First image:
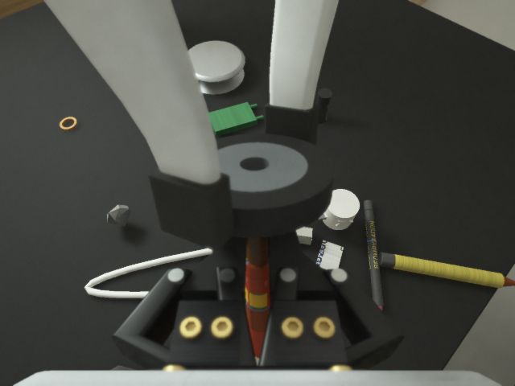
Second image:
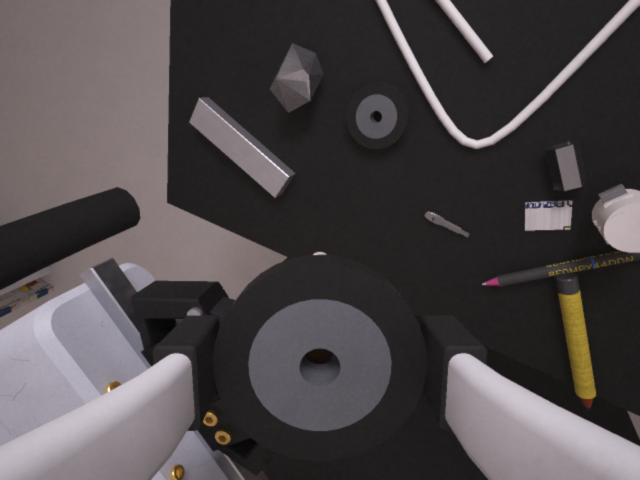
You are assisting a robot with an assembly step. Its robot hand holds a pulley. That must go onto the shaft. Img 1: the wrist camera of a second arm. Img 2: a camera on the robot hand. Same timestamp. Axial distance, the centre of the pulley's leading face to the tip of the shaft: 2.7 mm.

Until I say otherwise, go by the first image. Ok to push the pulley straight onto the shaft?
Yes. It's lined up and straight, so slide it straight on.
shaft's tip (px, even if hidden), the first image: (256, 196)
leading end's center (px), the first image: (255, 190)
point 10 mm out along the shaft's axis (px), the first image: (255, 172)
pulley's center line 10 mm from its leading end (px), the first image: (254, 165)
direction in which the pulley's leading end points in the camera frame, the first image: [0.02, 0.84, 0.54]
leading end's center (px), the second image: (319, 347)
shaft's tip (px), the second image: (320, 344)
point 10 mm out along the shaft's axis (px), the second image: (320, 362)
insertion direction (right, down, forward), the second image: [0.00, -0.17, 0.98]
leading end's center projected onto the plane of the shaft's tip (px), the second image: (319, 342)
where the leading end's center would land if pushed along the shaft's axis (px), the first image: (255, 196)
